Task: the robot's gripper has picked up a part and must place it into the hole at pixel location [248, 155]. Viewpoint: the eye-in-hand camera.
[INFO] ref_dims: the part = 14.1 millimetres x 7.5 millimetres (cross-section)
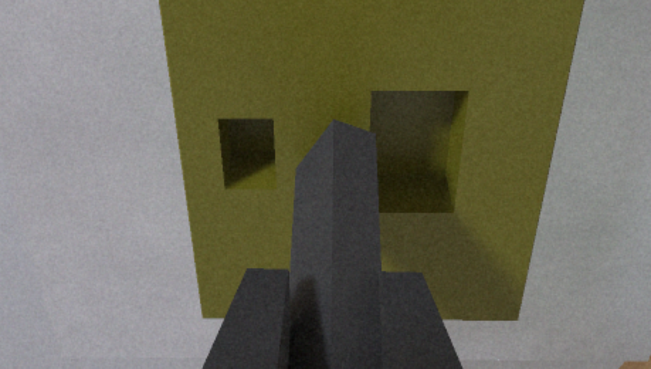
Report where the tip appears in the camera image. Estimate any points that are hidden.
(334, 148)
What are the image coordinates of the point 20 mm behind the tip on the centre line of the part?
(333, 257)
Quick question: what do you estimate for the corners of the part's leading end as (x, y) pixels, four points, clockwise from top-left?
(335, 119), (370, 131), (333, 175), (300, 164)
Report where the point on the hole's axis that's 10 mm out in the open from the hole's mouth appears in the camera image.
(242, 197)
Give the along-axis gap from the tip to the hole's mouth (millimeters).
1 mm
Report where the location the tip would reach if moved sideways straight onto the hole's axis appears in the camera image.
(247, 160)
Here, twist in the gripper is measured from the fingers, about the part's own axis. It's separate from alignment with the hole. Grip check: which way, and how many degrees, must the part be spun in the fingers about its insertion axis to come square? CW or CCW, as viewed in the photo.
CCW 27°
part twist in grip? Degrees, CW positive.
+27°
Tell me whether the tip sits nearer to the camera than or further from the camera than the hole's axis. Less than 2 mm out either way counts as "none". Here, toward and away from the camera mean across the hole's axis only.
nearer
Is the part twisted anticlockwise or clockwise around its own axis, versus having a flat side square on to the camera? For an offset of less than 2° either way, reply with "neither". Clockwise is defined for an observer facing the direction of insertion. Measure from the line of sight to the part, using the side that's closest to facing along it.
clockwise
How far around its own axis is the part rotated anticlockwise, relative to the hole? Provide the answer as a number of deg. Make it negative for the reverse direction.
-27
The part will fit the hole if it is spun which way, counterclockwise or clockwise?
counterclockwise
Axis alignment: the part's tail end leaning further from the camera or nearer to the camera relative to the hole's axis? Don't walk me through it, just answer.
further
